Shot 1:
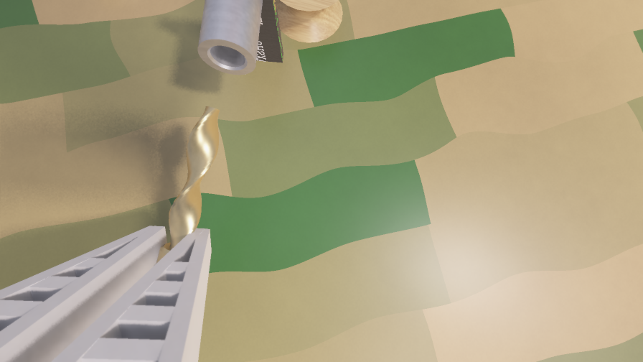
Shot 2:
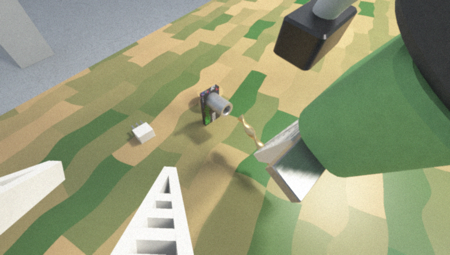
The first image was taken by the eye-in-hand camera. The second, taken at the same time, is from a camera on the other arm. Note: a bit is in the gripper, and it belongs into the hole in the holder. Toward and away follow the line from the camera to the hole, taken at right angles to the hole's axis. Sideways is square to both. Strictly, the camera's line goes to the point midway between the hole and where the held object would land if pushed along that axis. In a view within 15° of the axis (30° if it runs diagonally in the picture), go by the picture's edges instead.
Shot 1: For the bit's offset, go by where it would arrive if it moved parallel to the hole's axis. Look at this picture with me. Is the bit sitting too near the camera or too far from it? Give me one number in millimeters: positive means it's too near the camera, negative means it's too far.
+3.7 mm

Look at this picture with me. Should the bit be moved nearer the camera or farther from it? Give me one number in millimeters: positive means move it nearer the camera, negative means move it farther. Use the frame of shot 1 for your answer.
-3.7 mm

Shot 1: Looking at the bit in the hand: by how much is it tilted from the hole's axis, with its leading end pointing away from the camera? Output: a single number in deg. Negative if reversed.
-18

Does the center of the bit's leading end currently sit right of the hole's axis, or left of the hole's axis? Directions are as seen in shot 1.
Left

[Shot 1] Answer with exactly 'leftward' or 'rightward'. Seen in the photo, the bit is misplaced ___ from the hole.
leftward

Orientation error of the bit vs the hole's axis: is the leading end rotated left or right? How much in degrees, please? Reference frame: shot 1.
Right, 7°

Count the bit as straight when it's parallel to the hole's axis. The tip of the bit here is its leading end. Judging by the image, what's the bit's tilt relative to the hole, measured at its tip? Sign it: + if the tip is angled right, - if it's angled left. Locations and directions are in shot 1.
7°
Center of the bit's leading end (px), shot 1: (212,108)
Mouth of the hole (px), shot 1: (227,58)
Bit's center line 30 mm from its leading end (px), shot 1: (184,216)
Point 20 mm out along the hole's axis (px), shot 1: (219,123)
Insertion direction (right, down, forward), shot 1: [0.05, -0.98, 0.17]
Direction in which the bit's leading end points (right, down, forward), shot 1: [0.28, -0.96, -0.06]
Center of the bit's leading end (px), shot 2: (240,116)
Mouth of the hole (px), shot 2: (227,110)
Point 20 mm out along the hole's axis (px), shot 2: (242,121)
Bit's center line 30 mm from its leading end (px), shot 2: (258,143)
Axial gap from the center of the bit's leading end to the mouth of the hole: 1.77 cm
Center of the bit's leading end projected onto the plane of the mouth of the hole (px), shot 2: (226,107)
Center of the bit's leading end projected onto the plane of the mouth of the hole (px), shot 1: (220,48)

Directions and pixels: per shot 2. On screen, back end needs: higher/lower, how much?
Higher, 19°

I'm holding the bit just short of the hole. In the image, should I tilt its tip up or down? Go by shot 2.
Down
